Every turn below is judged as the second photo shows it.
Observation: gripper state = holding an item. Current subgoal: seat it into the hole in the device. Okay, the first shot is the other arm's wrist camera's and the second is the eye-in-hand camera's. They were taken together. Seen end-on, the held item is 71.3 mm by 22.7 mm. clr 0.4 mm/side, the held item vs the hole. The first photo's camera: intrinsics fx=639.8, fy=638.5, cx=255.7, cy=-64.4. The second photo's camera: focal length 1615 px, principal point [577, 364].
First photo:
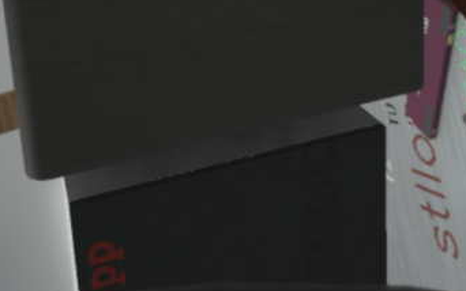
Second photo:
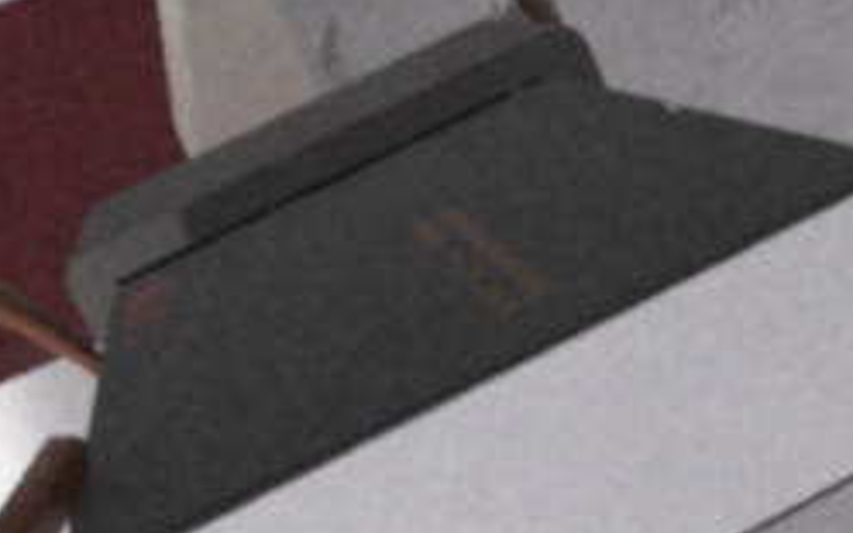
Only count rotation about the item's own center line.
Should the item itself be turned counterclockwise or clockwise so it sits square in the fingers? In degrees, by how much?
Clockwise, 22 deg
